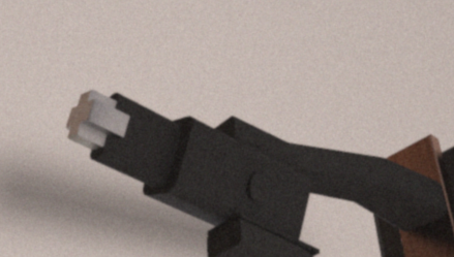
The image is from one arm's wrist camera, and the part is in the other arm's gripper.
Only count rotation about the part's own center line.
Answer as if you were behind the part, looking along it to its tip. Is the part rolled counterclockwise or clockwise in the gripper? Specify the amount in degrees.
counterclockwise, 23.1°
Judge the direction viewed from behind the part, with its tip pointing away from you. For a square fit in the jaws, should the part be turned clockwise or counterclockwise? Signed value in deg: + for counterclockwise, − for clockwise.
-23.1
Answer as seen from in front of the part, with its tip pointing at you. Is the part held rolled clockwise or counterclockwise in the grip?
clockwise
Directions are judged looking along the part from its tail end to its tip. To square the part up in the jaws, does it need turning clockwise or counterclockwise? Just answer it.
clockwise
